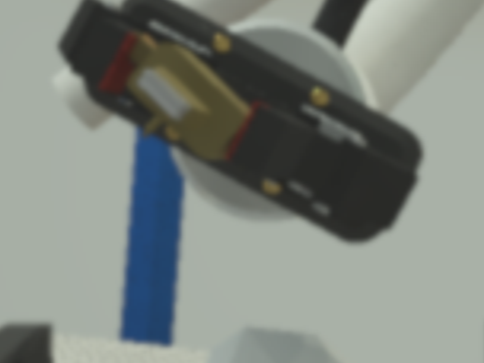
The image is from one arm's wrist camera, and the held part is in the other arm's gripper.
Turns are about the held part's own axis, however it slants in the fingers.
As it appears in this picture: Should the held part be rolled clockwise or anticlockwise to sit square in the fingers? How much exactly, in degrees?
Anticlockwise, 14.9°
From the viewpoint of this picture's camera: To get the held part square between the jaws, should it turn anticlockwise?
Yes
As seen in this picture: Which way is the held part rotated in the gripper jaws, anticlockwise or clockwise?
Clockwise
